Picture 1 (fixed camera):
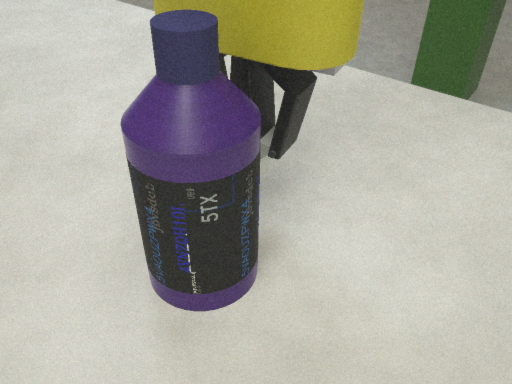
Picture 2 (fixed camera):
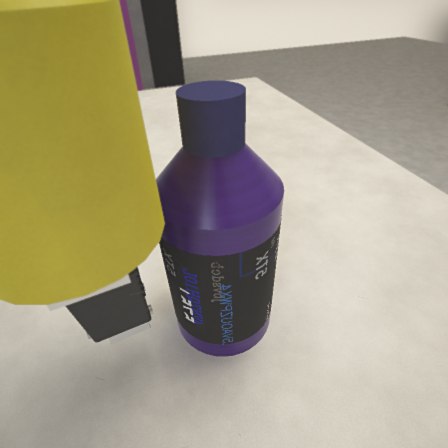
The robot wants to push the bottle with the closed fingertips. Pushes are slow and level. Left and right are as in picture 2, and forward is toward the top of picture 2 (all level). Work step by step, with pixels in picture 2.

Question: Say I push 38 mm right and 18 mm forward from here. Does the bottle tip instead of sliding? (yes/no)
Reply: Center of mass: [220, 250]
Path: [129, 325] to [196, 298]
The push is 28 mm up, and the edge of the base is 33 mm past the center of mass.
Tipping takes table friction over about 1.2, and most tables have less.
Answer: no
